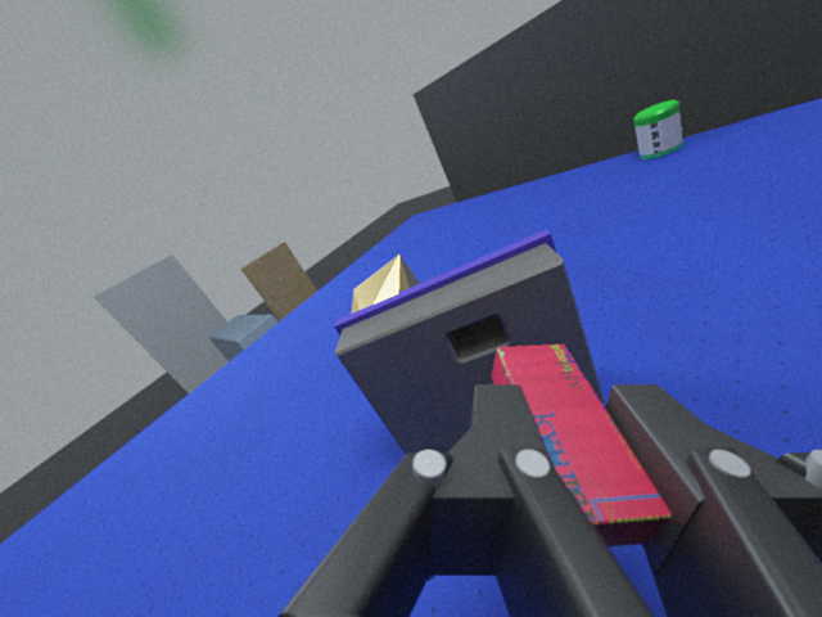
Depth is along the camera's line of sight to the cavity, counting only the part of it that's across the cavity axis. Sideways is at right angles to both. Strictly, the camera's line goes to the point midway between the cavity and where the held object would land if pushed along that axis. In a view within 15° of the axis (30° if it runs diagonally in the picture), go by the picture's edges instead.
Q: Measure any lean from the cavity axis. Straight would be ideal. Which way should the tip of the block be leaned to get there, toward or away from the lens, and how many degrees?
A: Away from the lens, 10.2°
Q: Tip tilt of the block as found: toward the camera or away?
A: As found, the tip is tilted 10.2° toward the camera.
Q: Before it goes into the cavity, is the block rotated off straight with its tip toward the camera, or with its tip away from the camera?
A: It's rotated with its tip toward the camera.
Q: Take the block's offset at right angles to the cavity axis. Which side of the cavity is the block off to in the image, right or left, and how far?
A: Right, 11 mm
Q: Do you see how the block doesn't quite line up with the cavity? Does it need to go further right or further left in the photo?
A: It needs to go further left.
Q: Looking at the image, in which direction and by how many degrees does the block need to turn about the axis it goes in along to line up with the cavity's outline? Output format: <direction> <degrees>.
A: counterclockwise 25.6
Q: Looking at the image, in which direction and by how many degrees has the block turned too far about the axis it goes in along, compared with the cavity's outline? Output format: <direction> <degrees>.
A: clockwise 25.6
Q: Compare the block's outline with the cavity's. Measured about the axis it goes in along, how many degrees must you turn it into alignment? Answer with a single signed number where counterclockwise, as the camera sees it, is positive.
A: +25.6 degrees
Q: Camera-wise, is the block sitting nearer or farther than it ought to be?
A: nearer
